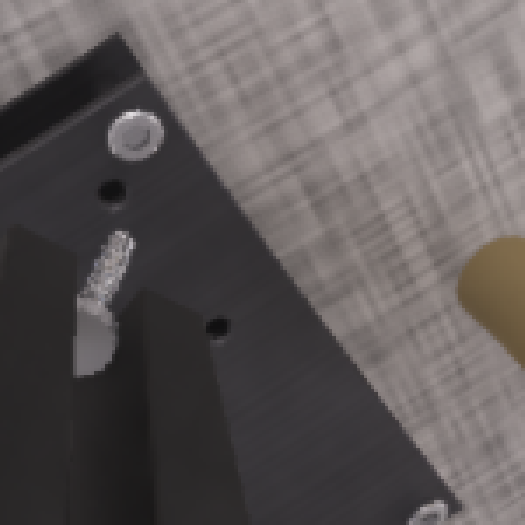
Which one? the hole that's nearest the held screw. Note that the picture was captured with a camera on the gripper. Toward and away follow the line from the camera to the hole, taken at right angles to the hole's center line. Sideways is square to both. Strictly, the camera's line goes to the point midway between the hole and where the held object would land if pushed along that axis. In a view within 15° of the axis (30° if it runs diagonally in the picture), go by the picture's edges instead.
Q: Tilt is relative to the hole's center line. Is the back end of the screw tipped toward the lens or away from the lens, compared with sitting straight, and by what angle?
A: Toward the lens, 14°
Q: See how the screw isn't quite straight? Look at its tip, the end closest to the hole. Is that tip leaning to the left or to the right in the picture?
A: Right
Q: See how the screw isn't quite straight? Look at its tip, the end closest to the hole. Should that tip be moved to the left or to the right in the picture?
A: Left
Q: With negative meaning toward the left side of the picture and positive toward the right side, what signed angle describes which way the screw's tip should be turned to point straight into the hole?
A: -16°
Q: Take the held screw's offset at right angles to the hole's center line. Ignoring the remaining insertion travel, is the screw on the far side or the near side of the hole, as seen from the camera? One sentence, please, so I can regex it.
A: It is on the near side.
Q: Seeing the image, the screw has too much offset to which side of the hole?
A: The left
